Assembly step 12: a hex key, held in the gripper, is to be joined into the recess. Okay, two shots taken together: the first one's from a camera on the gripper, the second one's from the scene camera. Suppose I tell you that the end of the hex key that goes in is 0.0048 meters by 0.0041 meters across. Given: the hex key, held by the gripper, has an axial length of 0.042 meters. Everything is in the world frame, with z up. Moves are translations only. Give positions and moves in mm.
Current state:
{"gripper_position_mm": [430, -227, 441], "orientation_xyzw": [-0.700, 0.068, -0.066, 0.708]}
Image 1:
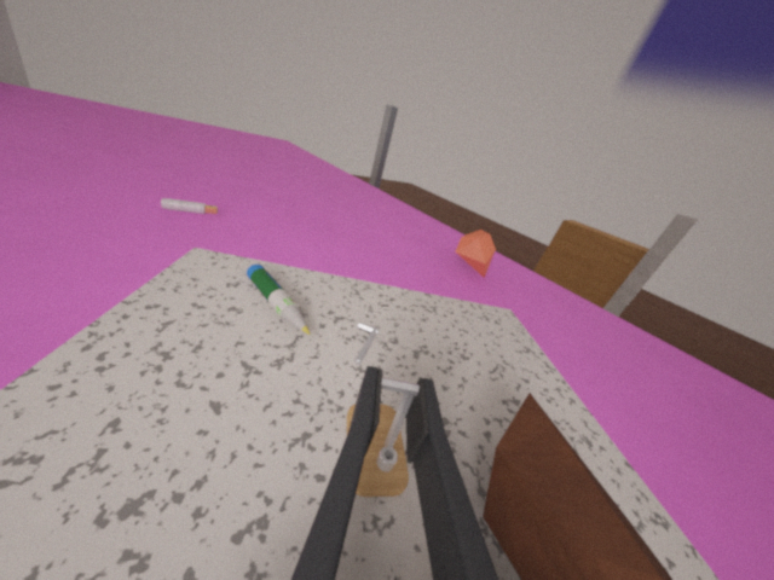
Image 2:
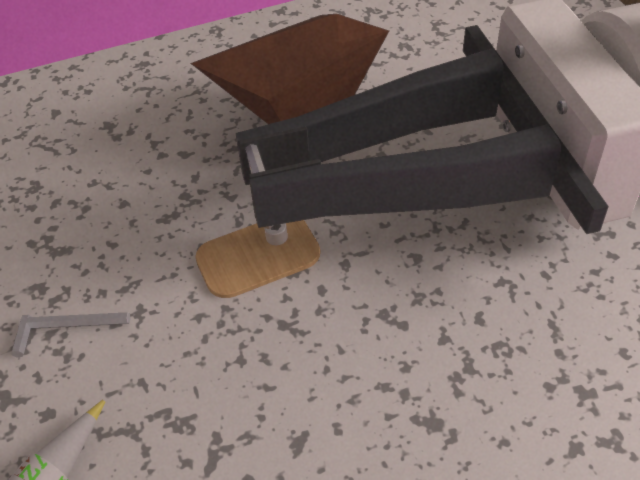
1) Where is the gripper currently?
[430, -227, 441]
